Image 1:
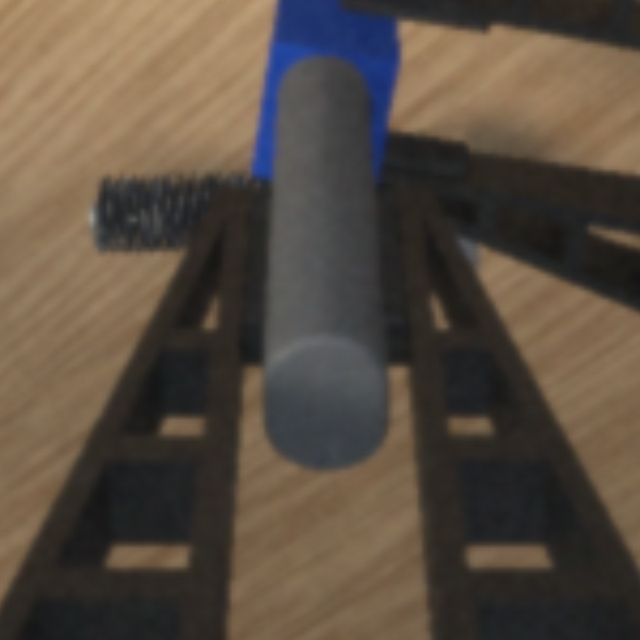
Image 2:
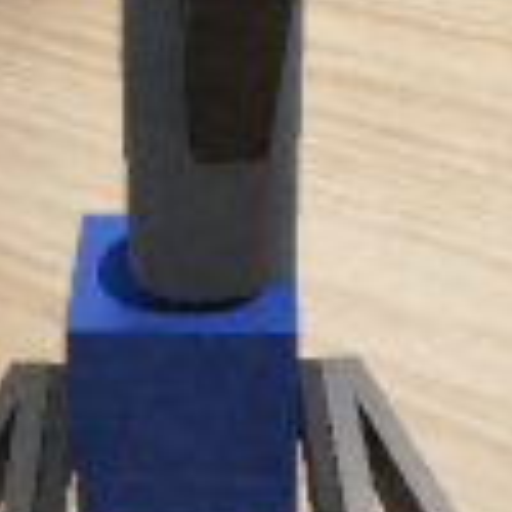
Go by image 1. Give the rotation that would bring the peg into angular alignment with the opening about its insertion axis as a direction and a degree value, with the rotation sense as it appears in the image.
clockwise 9 deg
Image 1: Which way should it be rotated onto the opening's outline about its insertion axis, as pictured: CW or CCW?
CW
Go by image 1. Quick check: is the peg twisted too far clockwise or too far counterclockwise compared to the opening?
counterclockwise
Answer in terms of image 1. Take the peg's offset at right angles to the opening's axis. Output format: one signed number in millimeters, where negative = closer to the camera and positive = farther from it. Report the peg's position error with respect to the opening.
-2.7
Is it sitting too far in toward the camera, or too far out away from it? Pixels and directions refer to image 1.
Too far in toward the camera
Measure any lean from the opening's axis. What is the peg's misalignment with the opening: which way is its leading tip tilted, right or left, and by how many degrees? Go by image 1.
Left, 2 degrees
